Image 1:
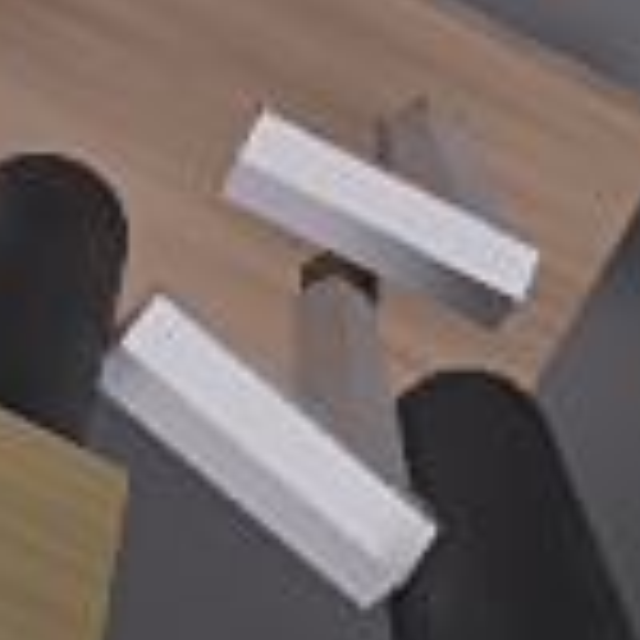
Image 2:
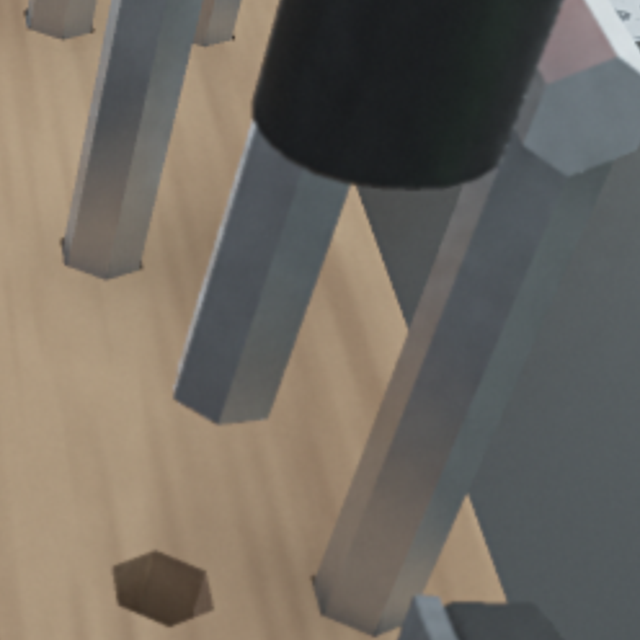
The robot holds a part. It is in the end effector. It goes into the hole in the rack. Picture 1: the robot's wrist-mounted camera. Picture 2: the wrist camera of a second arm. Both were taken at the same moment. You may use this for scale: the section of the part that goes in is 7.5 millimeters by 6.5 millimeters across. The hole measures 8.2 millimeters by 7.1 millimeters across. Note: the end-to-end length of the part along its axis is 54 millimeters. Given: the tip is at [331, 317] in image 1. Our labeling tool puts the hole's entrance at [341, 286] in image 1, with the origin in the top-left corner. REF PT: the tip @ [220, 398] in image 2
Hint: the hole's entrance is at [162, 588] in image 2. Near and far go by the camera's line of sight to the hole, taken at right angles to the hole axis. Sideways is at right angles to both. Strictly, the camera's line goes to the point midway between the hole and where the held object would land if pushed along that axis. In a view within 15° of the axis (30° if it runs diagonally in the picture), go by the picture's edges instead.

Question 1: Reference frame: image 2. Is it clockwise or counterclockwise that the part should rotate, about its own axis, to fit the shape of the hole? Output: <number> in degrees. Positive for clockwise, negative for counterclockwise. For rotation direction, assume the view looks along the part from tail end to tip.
-13
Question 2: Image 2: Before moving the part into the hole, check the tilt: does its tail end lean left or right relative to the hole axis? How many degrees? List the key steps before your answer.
Tip at [220, 398]
10 mm back along its center line: [261, 272]
If it were straight, that would be at [256, 275]
The difference has a component of 4.0 px right
At about 15.92 px/mm, that's 4.0 / 15.92 = 0.3 mm
Its tail end leans asin(0.3 / 10) = 2° that way, so its tip points left
Final answer: right, 2 degrees
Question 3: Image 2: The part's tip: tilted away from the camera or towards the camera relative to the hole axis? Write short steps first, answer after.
If it were straight, the part would be seen about 54° from end-on
It's seen about 56° from end-on
Its tail end leans 56 - 54 = 2° away from the camera, so its tip points towards the camera
Final answer: towards
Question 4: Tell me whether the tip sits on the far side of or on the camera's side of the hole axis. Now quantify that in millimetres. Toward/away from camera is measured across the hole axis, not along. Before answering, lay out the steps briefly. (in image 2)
Image 2: tip at [220, 398], hole at [162, 588]
Image 1: tip at [331, 317], hole at [341, 286]
Let g be the gap along the axis, d the offset away from image 2's camera, and s the offset to the right in image 2
s ≈ 0.2 mm
In image 2 it looks 13.5 mm out along the axis: 0.74 g + 0.67 d = 13.5
In image 1 it looks 2.4 mm out along the axis: 0.27 g - 0.78 d - 0.56 s = 2.4
Solving: g = 16.1 mm, d = 2.4 mm
Final answer: far side, 2.4 mm
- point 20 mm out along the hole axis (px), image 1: [351, 352]
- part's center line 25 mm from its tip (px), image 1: [340, 400]
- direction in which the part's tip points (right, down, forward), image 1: [0.07, -0.18, 0.98]
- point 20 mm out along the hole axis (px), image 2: [225, 371]
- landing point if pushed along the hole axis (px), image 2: [170, 568]
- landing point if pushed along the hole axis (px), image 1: [325, 267]
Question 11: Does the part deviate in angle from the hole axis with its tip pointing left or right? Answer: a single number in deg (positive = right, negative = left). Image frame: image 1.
0
